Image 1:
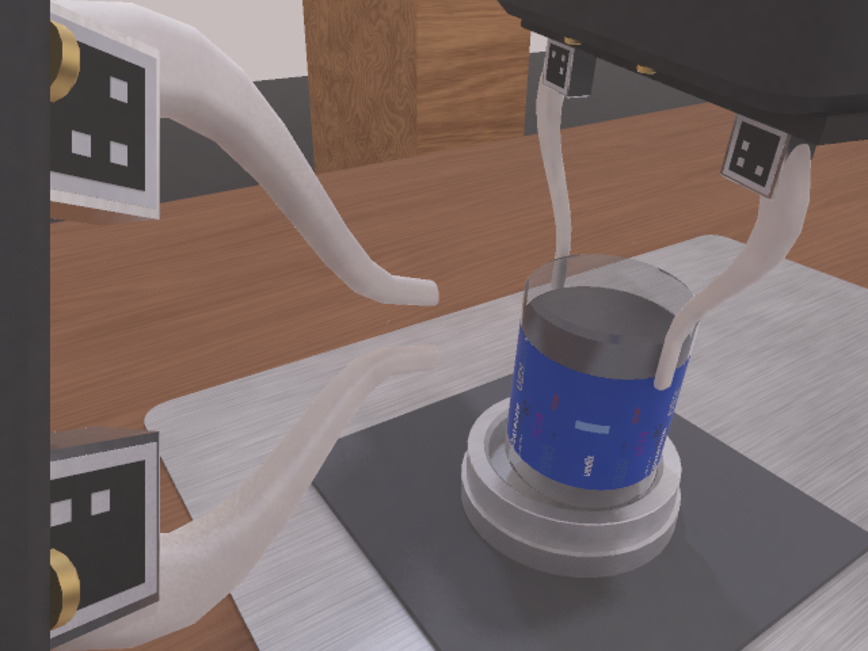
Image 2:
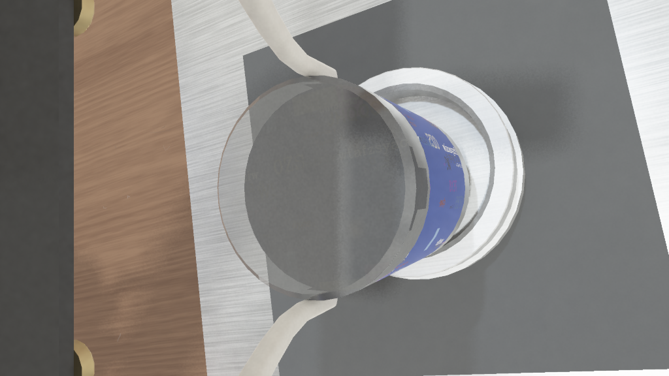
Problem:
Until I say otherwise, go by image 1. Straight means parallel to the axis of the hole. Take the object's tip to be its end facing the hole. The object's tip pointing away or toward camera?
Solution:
away
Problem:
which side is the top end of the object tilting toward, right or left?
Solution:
right
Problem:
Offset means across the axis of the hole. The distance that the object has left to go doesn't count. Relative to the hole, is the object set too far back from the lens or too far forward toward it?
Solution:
Too far forward toward the lens, 7 mm.
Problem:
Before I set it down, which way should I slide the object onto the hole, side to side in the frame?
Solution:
Left
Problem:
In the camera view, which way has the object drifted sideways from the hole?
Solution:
To the right
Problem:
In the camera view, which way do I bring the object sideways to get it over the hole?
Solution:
To the left
